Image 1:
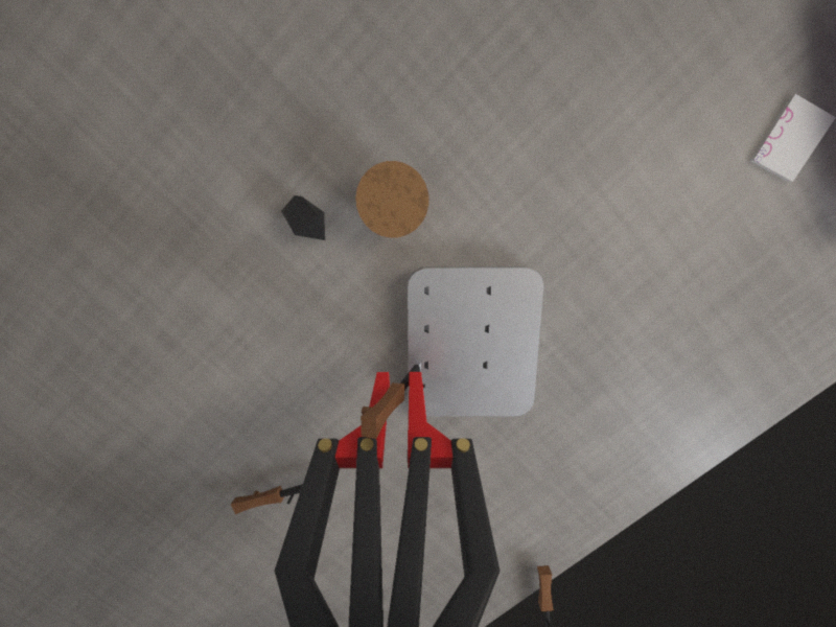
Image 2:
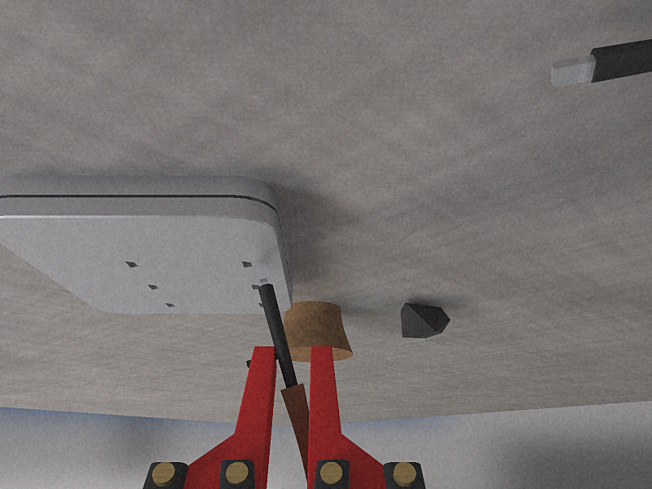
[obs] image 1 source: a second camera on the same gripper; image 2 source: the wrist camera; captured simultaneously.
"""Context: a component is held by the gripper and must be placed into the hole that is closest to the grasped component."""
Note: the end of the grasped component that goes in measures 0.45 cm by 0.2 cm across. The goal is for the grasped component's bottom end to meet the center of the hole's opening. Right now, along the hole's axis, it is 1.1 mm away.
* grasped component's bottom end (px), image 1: (419, 366)
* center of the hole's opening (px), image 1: (426, 365)
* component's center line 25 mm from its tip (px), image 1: (404, 384)
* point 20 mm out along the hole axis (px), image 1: (427, 380)
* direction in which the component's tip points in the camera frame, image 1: [0.28, -0.18, 0.94]
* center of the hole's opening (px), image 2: (247, 264)
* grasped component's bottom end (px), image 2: (260, 268)
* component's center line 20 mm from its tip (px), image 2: (279, 338)
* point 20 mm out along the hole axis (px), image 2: (243, 336)
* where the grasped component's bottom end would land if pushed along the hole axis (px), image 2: (260, 264)
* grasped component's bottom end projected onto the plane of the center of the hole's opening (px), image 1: (419, 365)
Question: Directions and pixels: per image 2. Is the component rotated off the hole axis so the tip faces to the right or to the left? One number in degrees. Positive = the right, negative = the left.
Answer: -17
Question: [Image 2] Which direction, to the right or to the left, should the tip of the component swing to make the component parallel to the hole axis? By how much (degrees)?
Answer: 17° right
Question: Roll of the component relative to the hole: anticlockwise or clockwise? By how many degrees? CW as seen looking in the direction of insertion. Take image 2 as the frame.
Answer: Hard to tell from this view: somewhere between 26° clockwise and 3° anticlockwise. I'd look again from closer, or from another side.
